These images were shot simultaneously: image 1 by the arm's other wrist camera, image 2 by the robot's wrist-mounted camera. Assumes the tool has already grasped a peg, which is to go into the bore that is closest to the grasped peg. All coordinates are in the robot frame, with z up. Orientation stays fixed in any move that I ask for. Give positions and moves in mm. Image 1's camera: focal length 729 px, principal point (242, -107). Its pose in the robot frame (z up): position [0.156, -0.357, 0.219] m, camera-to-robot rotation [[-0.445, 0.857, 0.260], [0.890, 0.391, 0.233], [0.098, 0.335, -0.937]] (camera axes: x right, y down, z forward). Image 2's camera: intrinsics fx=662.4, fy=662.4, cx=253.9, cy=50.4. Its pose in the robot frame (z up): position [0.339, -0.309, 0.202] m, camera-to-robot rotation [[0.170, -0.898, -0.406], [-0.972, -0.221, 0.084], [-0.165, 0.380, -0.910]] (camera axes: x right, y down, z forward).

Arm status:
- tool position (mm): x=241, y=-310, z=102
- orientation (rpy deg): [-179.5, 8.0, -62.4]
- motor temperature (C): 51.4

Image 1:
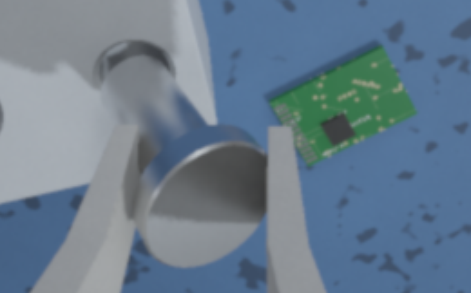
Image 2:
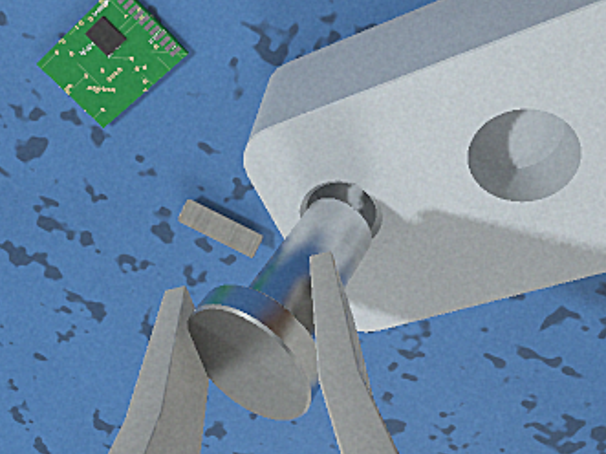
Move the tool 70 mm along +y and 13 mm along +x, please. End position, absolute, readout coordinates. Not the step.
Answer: x=254, y=-240, z=102
